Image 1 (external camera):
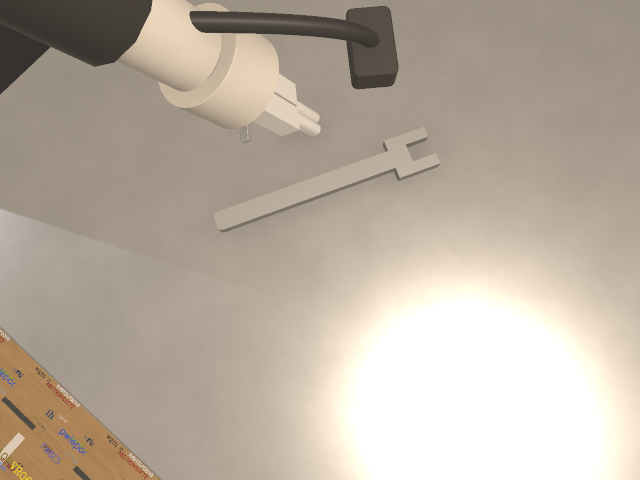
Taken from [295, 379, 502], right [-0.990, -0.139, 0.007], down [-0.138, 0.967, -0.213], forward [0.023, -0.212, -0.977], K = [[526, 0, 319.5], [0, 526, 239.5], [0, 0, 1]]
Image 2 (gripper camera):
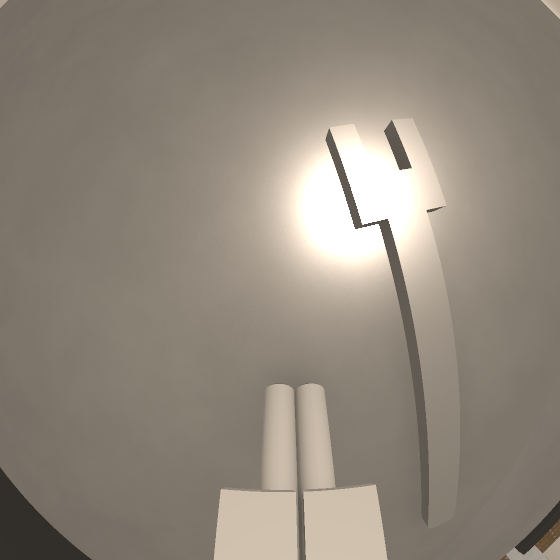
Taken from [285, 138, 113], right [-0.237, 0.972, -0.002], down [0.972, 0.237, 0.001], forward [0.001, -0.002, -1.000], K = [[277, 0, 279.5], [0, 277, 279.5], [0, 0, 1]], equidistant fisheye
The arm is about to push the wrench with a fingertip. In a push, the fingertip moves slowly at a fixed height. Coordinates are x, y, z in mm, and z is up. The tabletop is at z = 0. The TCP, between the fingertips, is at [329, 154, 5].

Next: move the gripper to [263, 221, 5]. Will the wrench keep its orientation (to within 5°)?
No.

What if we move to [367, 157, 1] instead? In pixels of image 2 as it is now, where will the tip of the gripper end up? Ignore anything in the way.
[279, 457]
